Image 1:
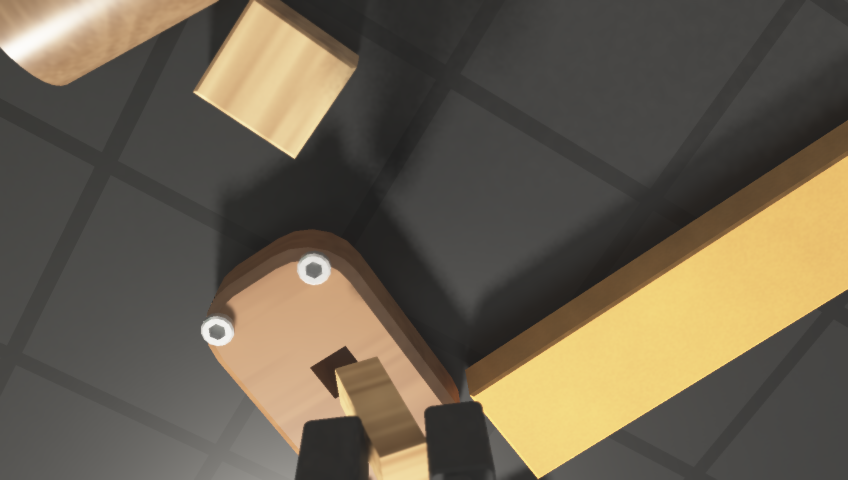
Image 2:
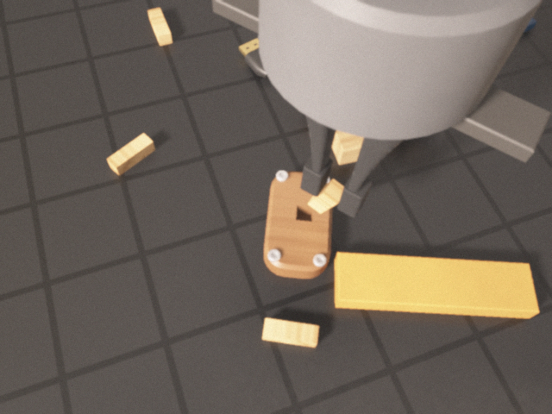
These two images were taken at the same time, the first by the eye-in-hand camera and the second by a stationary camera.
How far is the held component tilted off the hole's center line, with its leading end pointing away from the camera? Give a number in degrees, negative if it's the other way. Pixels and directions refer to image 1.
-4

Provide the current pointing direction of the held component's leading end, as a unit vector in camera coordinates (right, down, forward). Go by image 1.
[-0.36, -0.42, 0.83]

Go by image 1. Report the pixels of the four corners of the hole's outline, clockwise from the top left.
[309, 367], [345, 345], [370, 377], [335, 399]

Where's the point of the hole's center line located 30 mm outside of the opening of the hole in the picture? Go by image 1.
[330, 463]

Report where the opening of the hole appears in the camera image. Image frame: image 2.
[304, 213]

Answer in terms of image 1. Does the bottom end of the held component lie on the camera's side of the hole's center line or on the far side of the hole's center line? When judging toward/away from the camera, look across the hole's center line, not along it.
Camera's side

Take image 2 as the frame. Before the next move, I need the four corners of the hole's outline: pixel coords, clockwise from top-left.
[296, 205], [313, 207], [312, 221], [295, 220]

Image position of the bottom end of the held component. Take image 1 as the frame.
[358, 380]

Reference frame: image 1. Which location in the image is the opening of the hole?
[340, 372]

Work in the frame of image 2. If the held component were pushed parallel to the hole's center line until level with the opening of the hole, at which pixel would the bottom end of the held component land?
[315, 212]

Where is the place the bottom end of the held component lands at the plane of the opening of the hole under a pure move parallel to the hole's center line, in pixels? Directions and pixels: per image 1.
[360, 352]

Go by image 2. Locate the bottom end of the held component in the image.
[318, 202]

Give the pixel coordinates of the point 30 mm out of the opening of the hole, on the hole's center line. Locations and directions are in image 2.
[310, 183]

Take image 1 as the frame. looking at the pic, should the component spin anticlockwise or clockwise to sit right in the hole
anticlockwise

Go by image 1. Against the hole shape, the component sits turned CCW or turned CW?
CW

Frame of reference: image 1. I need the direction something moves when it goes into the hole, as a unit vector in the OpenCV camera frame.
[-0.03, -0.35, 0.94]

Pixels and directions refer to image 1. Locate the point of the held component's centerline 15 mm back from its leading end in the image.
[385, 430]

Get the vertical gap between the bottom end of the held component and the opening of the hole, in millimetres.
10.7 mm

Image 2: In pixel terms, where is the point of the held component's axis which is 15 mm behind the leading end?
[328, 195]

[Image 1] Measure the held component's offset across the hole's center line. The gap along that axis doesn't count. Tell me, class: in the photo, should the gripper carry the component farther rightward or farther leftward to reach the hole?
It should carry it farther leftward.

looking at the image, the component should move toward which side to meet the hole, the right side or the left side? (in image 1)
the left side
